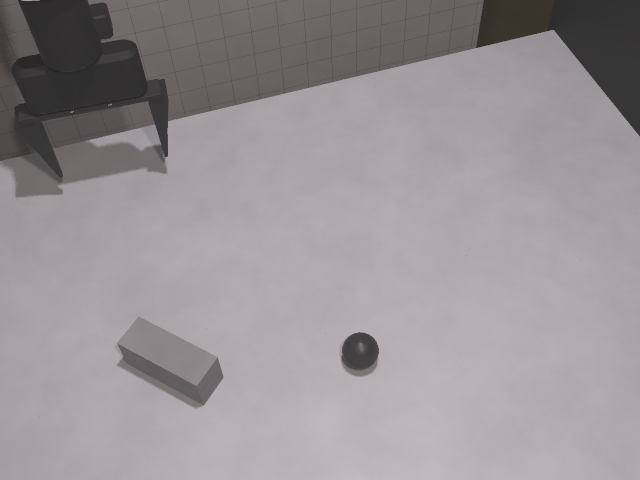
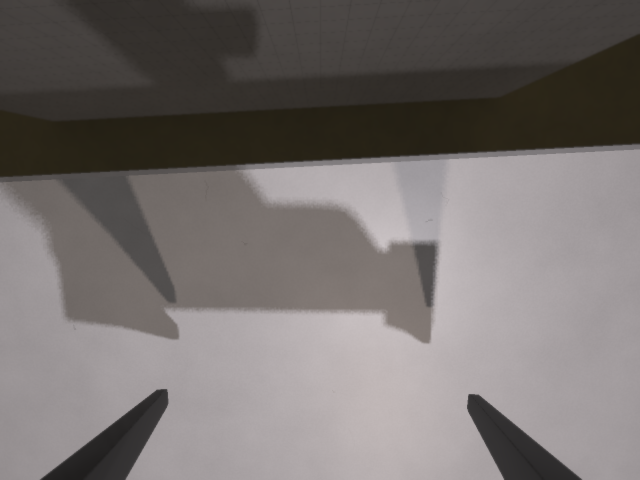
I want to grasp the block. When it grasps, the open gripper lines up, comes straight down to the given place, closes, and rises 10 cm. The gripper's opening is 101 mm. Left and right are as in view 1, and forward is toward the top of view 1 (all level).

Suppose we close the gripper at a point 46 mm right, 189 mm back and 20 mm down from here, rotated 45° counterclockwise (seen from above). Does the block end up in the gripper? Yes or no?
Yes
